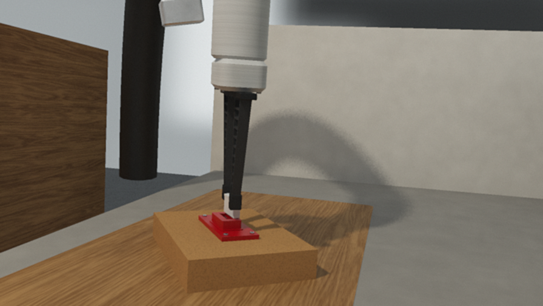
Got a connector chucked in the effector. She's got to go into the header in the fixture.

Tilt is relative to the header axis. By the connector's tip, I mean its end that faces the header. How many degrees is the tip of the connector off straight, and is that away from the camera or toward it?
5°, away from the camera

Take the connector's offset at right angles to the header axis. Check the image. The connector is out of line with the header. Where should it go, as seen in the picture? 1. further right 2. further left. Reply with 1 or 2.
2

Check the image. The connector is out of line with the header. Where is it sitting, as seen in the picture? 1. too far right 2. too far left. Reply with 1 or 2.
1

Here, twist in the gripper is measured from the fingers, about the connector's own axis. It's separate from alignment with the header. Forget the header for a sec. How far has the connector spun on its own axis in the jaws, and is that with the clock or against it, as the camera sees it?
13 degrees against the clock
